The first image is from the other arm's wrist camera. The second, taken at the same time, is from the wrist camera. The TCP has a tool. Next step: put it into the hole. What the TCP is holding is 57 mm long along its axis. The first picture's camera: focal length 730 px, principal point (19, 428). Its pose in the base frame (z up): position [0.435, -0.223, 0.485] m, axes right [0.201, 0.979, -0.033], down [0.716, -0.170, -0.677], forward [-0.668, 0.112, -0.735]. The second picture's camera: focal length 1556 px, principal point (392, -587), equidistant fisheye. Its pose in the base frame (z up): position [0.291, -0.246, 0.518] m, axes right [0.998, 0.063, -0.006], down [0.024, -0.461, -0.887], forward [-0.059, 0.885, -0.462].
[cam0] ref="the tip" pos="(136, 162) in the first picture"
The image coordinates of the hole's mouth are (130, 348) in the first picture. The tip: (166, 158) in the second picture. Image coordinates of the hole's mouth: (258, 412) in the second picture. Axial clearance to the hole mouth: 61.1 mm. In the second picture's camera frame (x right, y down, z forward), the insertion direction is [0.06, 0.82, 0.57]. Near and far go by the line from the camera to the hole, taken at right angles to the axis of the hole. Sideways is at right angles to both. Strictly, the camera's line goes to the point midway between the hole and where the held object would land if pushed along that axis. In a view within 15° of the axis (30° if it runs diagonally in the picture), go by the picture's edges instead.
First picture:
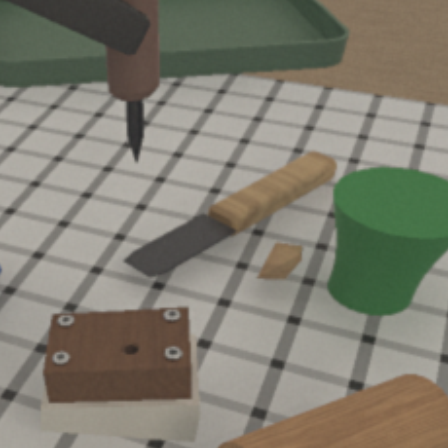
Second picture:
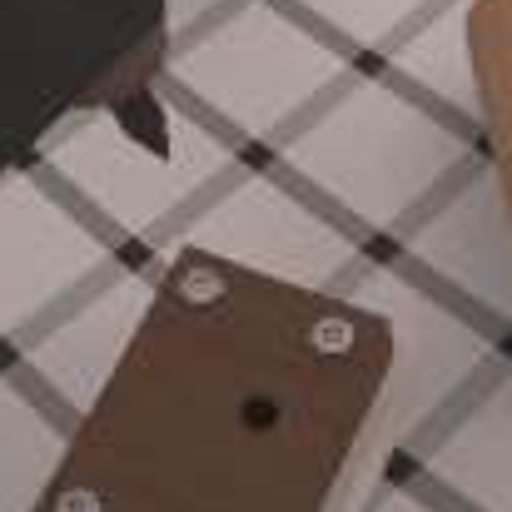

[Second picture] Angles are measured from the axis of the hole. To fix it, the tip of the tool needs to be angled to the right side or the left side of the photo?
It needs to be angled to the left side.
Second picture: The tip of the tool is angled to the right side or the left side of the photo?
It is angled to the right side.
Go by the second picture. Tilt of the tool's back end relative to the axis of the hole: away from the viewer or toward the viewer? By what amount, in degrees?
Away, 8°
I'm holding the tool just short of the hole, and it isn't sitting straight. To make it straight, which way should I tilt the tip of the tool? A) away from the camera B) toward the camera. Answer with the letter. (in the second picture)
A
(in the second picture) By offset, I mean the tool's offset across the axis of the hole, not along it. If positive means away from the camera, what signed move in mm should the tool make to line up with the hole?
-6.3 mm
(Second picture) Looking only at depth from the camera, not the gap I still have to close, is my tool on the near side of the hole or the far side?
It's on the far side.
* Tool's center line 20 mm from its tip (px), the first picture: (133, 80)
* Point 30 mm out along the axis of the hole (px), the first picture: (124, 270)
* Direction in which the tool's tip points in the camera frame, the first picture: [0.13, 0.81, 0.58]
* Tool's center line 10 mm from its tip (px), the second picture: (131, 102)
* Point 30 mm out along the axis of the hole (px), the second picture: (223, 330)
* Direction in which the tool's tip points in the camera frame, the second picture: [0.23, 0.84, 0.49]
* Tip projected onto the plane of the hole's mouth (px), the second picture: (249, 368)
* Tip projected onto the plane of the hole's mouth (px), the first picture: (146, 340)
